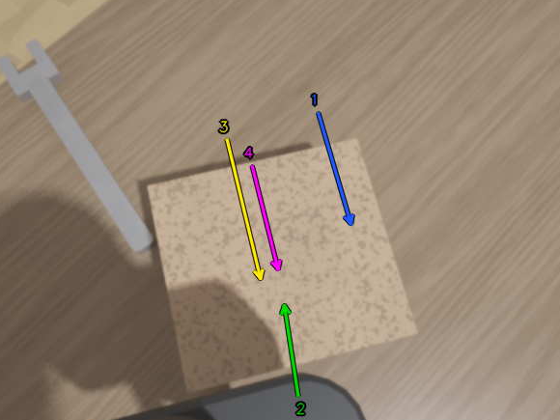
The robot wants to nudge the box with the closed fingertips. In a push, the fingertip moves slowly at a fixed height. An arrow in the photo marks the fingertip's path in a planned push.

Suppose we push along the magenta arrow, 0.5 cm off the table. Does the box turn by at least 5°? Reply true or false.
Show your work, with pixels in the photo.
The push goes from [252, 166] to [278, 269].
In the photo, it goes mostly down.
The center of mass is at [278, 269]. Projected to the push's height, it's at [278, 277].
The push's line passes through the center of mass.
Pushing down, through the center of mass, slides it with almost no turn.
Answer: false
